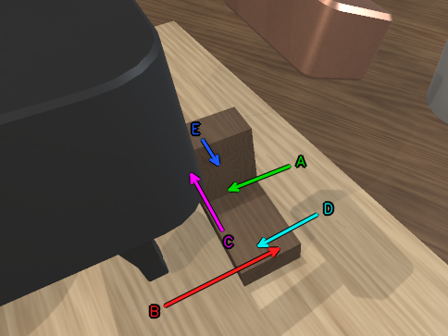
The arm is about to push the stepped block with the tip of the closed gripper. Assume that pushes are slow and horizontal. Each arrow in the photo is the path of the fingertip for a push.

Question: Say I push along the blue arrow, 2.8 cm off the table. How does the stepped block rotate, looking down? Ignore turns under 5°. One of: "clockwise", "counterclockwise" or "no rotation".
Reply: no rotation
